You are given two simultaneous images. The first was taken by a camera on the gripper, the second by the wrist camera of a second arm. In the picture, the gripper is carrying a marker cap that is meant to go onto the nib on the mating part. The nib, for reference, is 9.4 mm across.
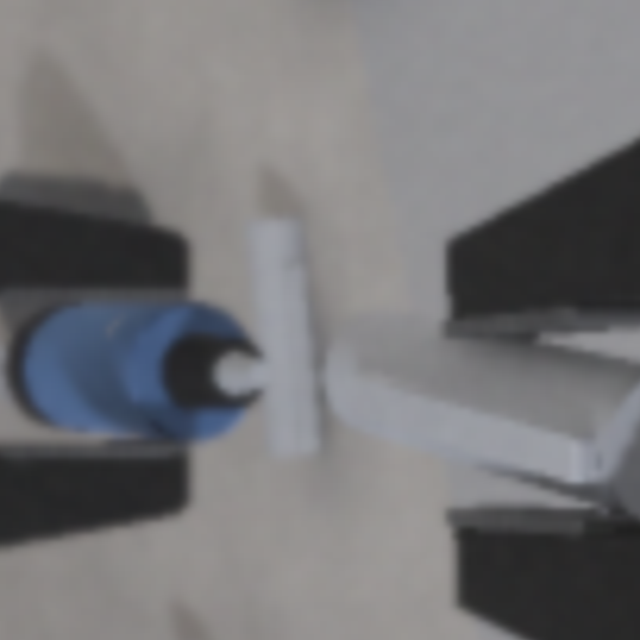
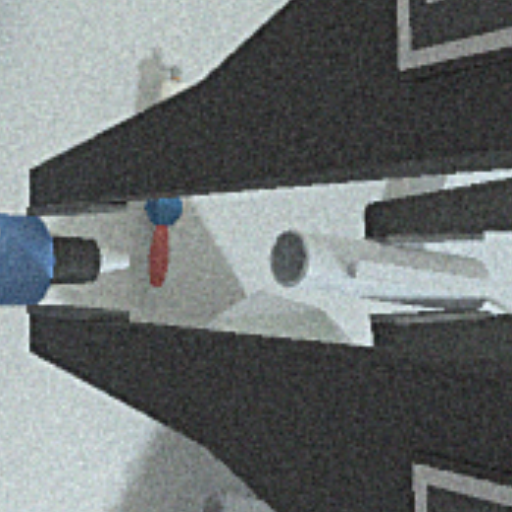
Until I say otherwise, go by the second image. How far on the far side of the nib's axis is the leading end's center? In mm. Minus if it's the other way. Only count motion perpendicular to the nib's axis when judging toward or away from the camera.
-3.7

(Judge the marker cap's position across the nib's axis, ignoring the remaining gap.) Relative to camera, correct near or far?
Far
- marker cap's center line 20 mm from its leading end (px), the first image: x=488, y=399

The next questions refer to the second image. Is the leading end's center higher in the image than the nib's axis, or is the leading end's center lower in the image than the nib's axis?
higher
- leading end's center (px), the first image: x=377, y=370
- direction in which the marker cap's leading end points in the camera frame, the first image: [-0.40, -0.06, 0.91]
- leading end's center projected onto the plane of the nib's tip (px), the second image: x=135, y=256
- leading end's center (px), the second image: x=288, y=258

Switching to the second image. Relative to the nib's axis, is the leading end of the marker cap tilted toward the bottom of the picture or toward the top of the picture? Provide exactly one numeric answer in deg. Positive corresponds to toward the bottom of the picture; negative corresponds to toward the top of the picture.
-7
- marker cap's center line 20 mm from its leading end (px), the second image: x=368, y=270
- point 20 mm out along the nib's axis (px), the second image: x=215, y=261
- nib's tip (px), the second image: x=126, y=260
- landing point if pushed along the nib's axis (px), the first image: x=232, y=366
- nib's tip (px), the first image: x=262, y=374
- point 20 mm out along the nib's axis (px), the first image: x=344, y=377

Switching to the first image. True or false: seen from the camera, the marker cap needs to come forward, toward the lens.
False

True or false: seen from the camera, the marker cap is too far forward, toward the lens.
True

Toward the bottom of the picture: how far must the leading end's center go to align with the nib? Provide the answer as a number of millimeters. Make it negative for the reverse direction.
0.7
